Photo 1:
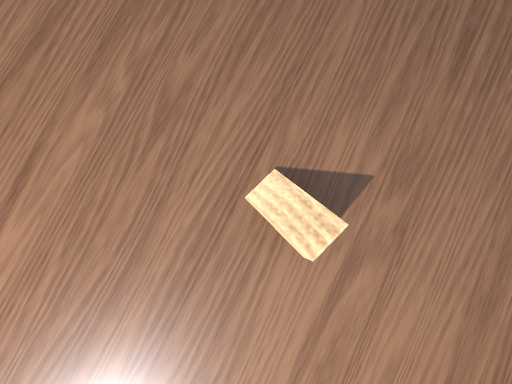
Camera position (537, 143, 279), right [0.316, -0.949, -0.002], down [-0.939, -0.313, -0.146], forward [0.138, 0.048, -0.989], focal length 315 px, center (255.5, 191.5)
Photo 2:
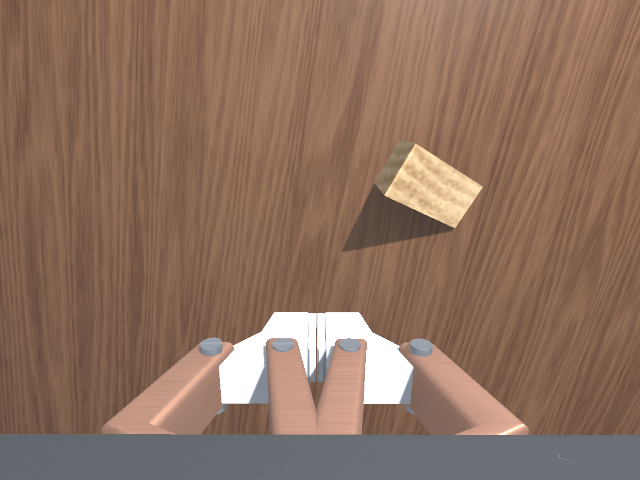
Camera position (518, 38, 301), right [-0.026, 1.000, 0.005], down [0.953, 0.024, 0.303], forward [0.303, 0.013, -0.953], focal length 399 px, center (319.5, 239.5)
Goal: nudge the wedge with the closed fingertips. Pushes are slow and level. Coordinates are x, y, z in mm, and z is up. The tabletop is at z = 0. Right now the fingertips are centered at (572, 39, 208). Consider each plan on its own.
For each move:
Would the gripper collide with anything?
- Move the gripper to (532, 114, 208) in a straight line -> No.
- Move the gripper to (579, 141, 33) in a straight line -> No.
